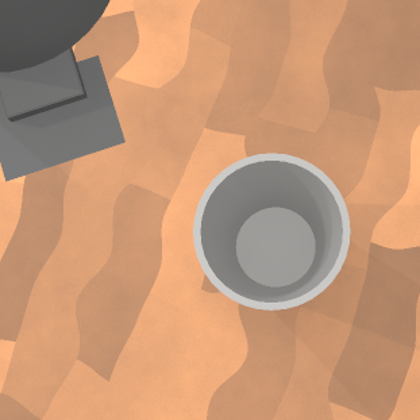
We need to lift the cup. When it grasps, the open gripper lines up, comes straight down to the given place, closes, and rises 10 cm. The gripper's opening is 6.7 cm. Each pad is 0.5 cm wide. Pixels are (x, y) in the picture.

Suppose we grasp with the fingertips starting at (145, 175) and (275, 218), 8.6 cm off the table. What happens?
It's held firmly, and lifts cleanly.
